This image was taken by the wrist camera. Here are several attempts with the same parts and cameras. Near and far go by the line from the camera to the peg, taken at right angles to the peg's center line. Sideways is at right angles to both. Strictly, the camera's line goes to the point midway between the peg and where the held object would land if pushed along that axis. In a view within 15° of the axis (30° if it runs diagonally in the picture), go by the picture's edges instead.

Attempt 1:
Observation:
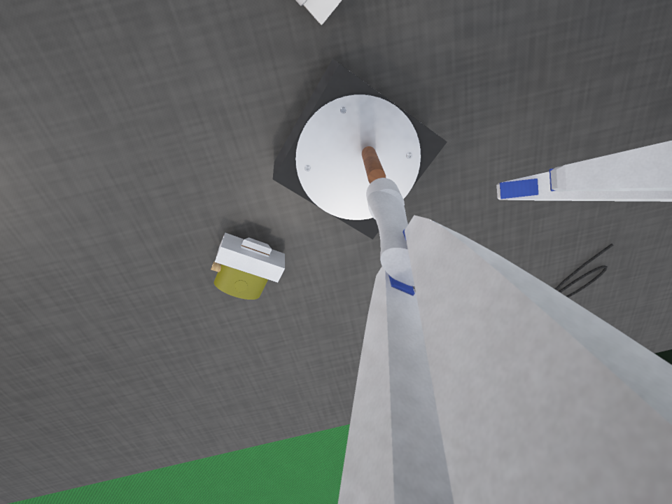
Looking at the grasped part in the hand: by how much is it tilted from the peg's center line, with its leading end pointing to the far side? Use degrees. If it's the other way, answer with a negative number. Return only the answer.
0
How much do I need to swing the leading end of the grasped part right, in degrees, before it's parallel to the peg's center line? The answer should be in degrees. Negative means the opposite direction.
0
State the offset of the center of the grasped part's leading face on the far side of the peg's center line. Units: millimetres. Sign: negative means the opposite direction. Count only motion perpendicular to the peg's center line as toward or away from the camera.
0.0
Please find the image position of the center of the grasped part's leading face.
(382, 193)
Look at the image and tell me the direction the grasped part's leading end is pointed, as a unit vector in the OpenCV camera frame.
[0.00, -0.46, 0.89]
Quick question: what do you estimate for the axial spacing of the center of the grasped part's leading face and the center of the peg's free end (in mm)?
26.1

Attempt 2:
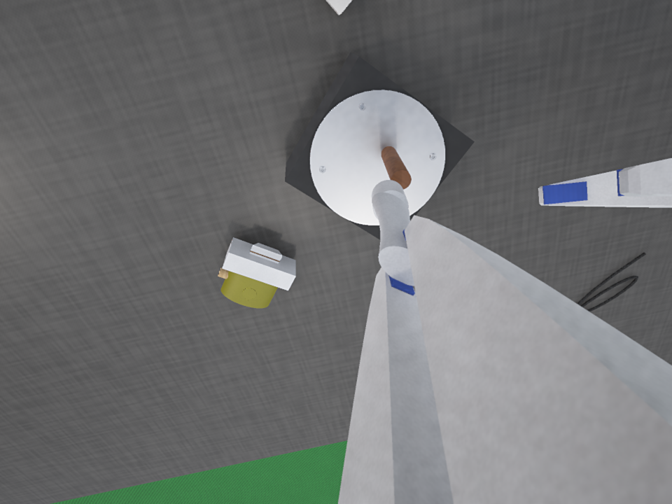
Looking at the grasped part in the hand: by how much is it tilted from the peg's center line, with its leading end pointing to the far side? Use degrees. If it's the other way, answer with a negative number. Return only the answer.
1
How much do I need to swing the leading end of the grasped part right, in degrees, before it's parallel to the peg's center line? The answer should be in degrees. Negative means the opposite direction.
-1
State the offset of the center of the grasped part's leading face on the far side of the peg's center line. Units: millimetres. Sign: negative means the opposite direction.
2.1
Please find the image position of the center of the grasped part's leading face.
(387, 195)
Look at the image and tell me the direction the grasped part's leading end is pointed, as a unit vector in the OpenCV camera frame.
[0.05, -0.44, 0.90]
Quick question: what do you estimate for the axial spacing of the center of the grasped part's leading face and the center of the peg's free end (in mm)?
7.2

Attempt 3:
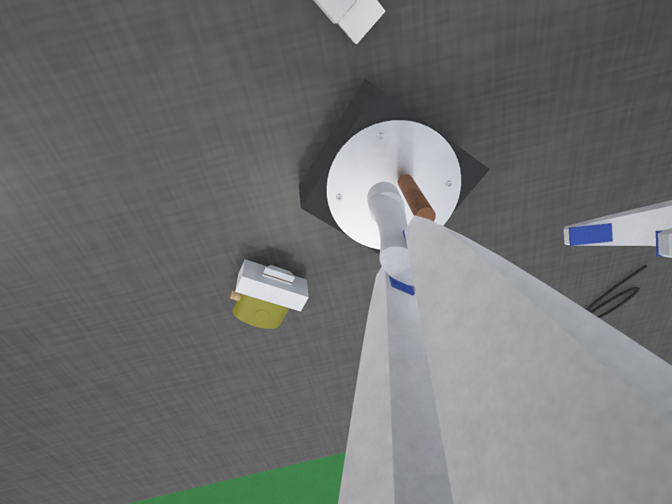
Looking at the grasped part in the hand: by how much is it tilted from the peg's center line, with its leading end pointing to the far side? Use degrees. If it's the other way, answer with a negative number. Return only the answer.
2
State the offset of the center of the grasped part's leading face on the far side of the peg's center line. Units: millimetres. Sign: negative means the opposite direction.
-19.0
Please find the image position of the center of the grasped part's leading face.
(383, 197)
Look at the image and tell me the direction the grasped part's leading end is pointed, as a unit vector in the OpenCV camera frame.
[0.01, -0.43, 0.90]
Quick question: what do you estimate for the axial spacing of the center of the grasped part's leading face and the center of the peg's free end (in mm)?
0.4
